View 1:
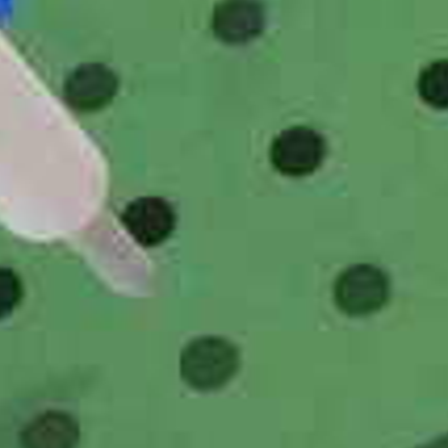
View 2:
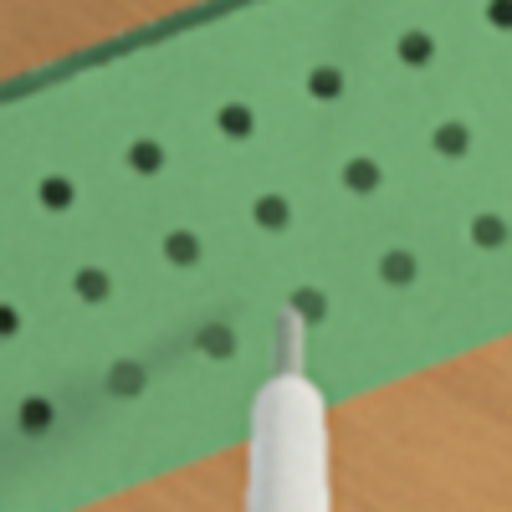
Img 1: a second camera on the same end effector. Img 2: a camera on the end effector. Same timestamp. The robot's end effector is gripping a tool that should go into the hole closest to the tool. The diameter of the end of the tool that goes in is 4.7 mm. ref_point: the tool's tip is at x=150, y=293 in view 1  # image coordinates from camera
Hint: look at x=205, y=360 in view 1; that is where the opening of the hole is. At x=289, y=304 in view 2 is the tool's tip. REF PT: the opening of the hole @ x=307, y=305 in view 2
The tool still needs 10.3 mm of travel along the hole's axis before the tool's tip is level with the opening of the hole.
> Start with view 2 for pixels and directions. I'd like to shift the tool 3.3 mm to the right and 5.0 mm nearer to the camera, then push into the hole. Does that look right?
Not yet. That move goes the wrong way. Move the tool 3.3 mm to the right and 5.0 mm further from the camera. Then push it straight in.
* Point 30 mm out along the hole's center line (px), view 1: x=130, y=283
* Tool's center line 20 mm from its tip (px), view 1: x=97, y=235
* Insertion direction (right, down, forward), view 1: [0.01, 0.36, 0.93]
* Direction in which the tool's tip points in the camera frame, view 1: [0.00, 0.36, 0.93]
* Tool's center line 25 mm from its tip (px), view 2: x=288, y=377
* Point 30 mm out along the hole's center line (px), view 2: x=308, y=391
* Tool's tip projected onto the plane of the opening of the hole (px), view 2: x=289, y=278
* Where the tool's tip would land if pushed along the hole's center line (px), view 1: x=175, y=318
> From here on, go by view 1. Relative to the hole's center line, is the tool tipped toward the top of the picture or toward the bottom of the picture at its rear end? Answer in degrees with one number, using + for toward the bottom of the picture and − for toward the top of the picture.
0
